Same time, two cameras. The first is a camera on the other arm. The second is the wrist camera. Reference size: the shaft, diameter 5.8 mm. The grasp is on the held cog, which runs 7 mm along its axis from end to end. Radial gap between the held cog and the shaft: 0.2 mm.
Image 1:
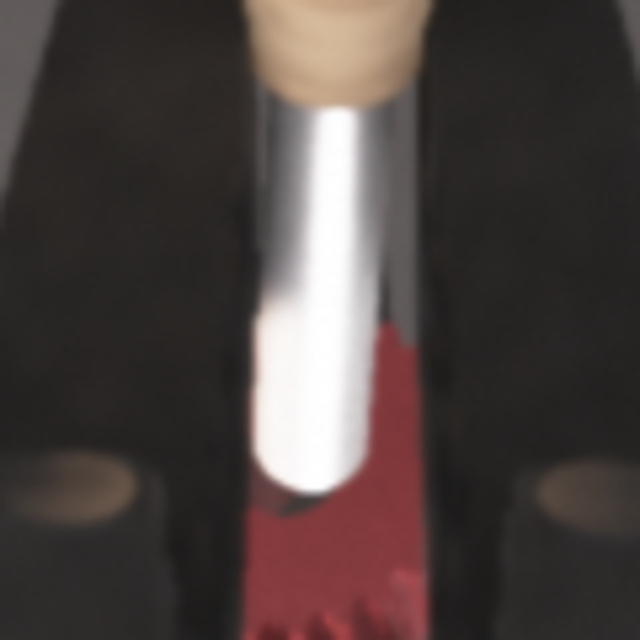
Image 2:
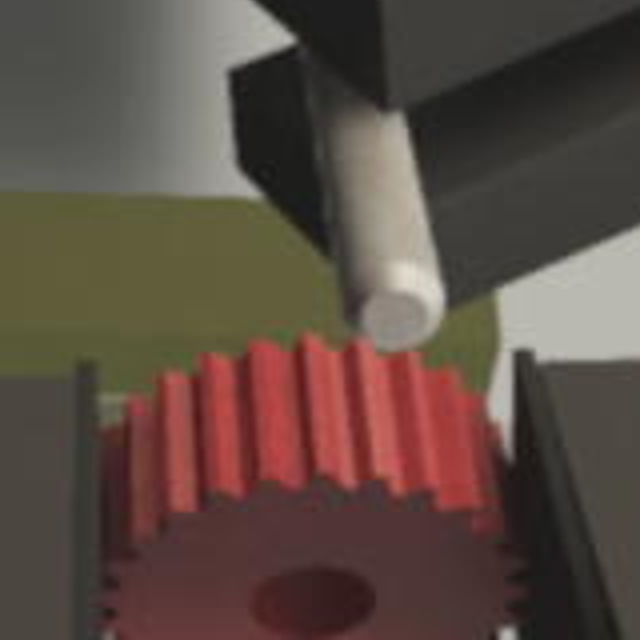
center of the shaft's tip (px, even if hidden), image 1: (309, 451)
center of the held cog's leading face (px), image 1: (290, 468)
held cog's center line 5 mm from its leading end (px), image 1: (312, 513)
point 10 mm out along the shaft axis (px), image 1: (303, 551)
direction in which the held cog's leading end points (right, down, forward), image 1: [-0.29, -0.65, -0.71]
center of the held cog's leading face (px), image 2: (299, 465)
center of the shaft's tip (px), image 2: (395, 317)
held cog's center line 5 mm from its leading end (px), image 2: (308, 558)
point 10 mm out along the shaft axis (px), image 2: (419, 443)
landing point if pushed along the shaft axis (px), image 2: (281, 316)
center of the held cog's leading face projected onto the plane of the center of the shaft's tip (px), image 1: (296, 350)
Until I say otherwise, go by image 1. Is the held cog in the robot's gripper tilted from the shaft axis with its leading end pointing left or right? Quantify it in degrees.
16 degrees left
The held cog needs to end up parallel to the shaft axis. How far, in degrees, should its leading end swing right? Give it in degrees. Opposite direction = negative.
16
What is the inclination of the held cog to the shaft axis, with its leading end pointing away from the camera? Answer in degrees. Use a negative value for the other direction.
-2
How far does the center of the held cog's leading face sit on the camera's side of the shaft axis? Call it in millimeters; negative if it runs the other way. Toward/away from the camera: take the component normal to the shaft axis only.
-6.3
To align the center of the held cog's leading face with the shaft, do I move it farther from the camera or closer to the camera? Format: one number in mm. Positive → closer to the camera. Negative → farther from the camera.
6.3
